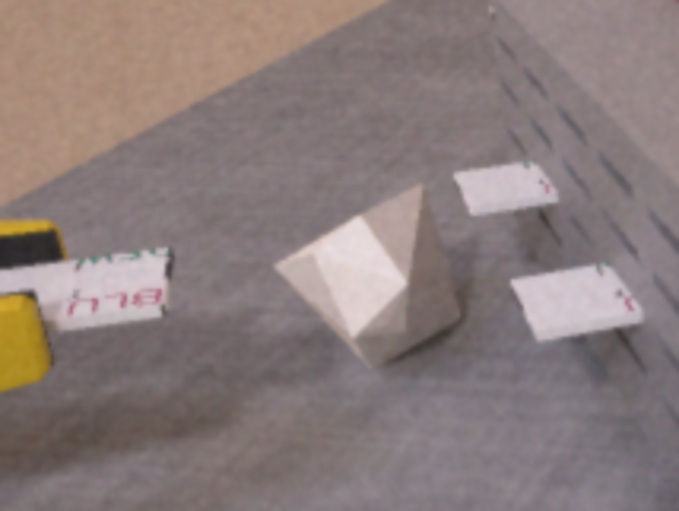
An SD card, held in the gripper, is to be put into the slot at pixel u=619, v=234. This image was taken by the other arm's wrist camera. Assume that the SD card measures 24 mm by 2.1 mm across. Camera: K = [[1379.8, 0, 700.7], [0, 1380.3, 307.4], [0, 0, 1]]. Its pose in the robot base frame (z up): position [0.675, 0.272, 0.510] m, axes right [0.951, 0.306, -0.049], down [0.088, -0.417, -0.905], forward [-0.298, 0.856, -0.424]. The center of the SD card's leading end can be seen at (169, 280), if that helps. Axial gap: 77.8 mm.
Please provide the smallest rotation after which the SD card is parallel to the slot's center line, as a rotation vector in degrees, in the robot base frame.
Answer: [0, 0, 2]

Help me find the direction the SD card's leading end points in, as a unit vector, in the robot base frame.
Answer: [0.83, 0.56, -0.01]

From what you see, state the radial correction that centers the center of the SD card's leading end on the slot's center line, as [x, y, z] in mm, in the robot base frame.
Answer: [1.8, -2.5, -4.1]

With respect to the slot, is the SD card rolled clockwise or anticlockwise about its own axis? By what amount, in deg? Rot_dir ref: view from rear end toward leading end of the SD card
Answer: 1 deg clockwise
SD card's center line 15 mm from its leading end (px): (74, 293)
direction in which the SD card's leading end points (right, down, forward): [0.96, -0.15, 0.24]
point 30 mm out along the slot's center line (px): (457, 261)
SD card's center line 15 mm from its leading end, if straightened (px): (74, 295)
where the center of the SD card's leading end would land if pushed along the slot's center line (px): (613, 207)
